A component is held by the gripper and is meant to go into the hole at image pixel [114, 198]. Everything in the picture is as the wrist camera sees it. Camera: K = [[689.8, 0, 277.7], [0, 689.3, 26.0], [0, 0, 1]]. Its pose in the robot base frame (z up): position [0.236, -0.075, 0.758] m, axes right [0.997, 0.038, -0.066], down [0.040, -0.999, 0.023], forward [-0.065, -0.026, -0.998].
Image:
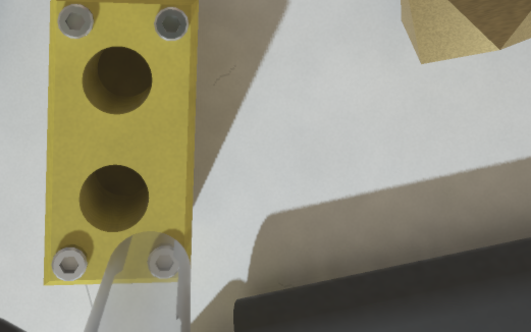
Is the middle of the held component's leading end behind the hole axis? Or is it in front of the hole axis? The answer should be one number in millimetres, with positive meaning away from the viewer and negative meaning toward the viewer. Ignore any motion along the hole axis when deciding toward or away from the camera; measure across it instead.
1.5
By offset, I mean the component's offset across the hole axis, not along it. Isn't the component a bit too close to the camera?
No
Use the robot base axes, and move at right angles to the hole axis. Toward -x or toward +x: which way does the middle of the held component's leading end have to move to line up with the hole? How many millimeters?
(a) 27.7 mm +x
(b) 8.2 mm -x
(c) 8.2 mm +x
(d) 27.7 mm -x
b
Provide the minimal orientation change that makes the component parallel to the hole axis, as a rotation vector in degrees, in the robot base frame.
[1, 1, 0]
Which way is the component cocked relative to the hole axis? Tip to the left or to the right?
Right
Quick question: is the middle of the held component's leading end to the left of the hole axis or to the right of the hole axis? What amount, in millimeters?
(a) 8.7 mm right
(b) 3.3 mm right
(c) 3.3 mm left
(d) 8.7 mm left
a
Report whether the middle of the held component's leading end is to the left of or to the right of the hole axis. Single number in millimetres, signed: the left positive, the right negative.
-8.7
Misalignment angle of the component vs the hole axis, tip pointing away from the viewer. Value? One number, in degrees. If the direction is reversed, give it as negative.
1.2
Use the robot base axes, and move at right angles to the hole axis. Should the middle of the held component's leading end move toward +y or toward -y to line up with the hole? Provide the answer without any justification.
+y
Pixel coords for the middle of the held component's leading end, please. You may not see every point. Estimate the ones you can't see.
(149, 270)
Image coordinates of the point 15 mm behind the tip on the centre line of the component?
(142, 308)
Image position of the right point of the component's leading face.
(185, 276)
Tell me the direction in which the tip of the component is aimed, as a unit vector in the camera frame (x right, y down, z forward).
[-0.12, 0.00, 0.99]
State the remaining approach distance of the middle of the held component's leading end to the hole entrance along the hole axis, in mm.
31.5 mm
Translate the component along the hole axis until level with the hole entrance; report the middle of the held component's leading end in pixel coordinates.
(155, 212)
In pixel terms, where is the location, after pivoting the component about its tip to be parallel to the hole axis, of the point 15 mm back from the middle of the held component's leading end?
(145, 311)
